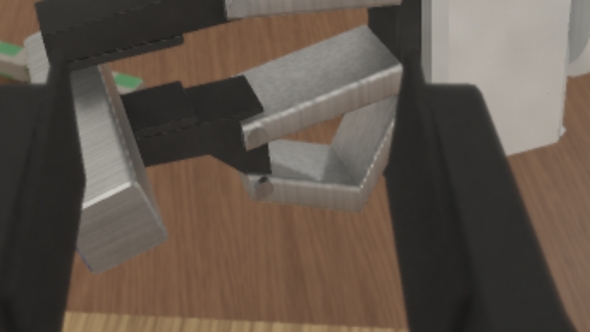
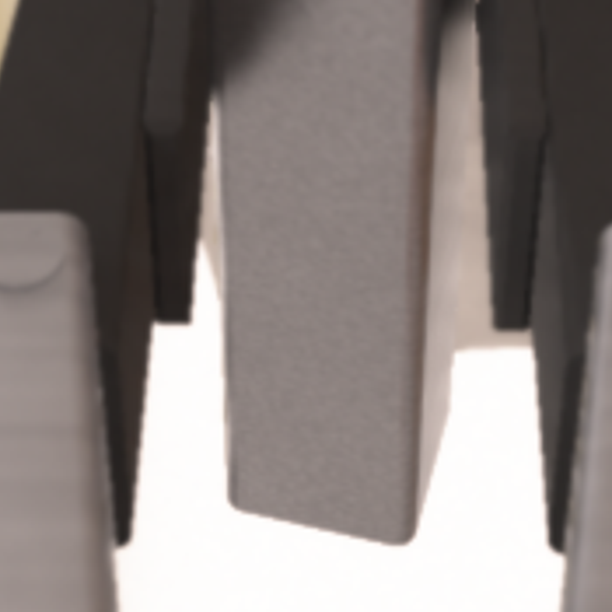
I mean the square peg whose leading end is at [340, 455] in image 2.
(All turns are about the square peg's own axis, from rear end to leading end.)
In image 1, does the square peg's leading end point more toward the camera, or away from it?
toward
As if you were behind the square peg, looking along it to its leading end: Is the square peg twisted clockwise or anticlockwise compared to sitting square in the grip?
clockwise
